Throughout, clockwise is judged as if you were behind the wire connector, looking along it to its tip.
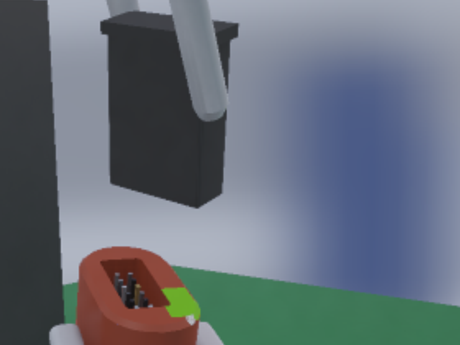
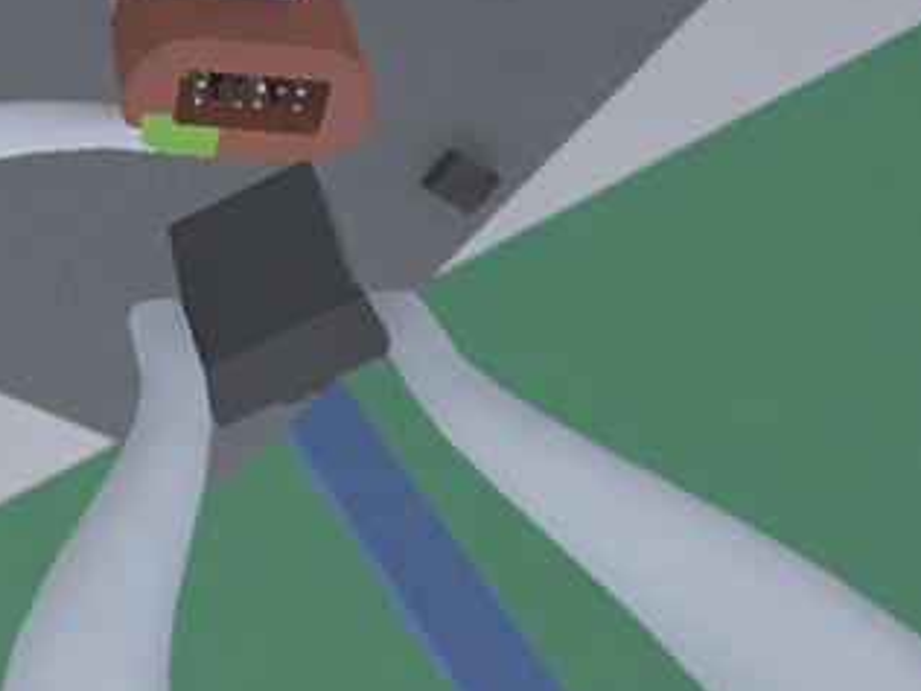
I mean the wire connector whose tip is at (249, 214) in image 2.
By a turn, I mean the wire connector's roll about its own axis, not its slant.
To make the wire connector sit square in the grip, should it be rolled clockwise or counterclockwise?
Clockwise
